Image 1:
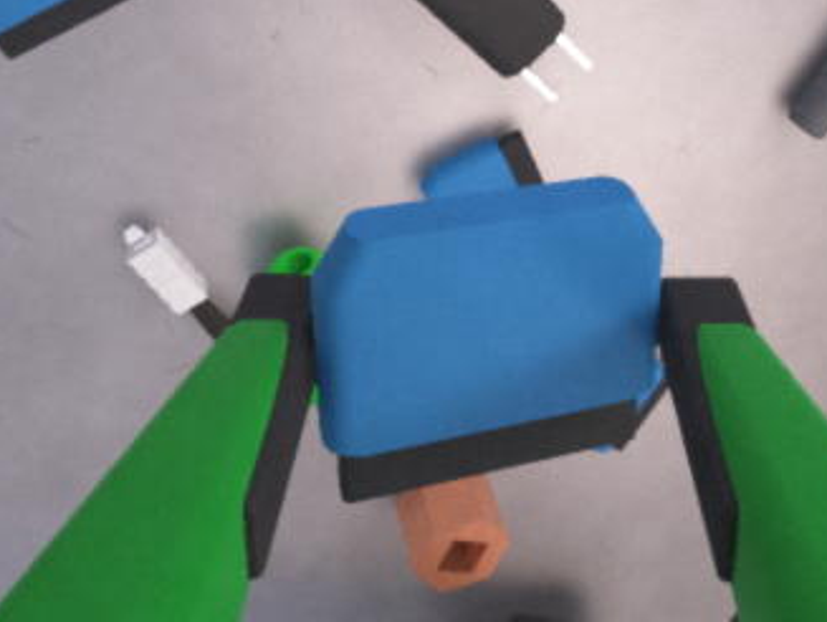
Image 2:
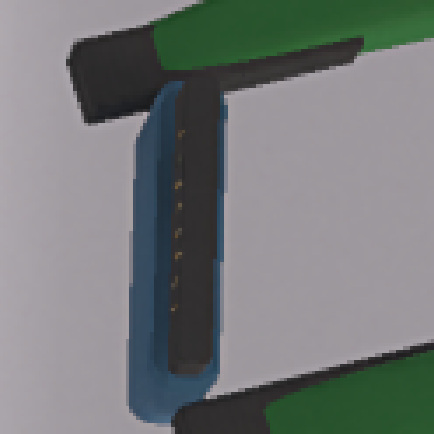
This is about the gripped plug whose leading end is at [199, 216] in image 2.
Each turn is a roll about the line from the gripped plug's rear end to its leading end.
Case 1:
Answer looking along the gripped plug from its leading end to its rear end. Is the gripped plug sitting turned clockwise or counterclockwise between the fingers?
Clockwise

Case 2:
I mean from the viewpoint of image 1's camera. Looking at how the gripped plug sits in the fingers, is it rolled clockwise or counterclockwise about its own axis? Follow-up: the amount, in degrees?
Counterclockwise, 17.9°

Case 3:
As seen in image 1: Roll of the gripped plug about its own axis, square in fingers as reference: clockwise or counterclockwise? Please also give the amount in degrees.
Counterclockwise, 17.9°

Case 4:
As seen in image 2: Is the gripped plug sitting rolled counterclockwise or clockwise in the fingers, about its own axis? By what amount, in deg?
Clockwise, 17.9°
